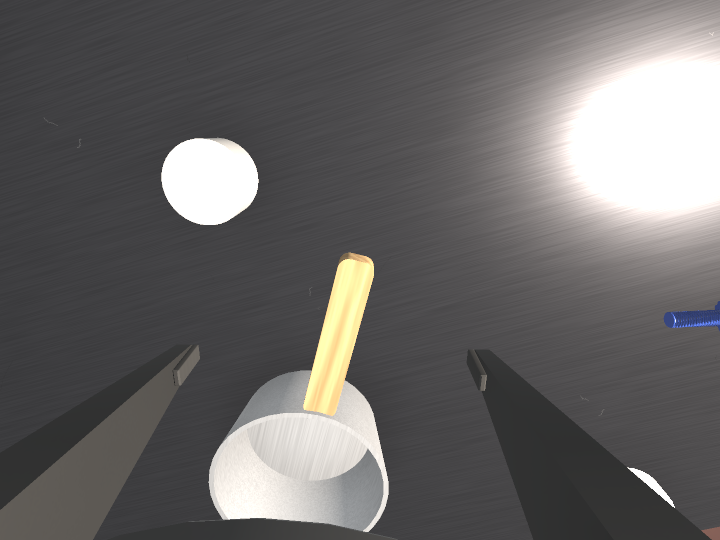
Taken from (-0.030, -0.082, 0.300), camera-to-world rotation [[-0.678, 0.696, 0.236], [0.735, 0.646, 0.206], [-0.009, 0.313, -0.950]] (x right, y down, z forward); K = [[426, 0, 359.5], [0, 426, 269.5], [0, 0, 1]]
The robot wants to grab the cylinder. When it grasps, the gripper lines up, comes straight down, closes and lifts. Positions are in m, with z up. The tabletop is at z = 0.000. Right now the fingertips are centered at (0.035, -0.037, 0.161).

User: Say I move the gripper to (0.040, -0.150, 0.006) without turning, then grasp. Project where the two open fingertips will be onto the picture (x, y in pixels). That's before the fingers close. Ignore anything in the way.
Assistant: (142, 137) and (290, 139)

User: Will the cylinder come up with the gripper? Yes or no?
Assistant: No

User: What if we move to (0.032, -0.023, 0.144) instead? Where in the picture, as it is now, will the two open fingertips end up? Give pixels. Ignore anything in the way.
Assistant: (246, 347) and (484, 351)

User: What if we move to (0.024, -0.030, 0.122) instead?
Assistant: (259, 302) and (476, 306)

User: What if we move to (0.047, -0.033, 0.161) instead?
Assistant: (190, 379) and (451, 383)

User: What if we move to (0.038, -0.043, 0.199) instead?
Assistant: (125, 413) and (474, 419)

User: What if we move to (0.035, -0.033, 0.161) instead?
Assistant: (207, 357) and (473, 361)

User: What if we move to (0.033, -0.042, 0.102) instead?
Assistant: (237, 284) and (435, 287)

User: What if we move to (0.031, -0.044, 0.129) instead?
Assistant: (219, 299) and (446, 303)

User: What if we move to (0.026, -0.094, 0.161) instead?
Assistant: (77, 232) and (370, 237)
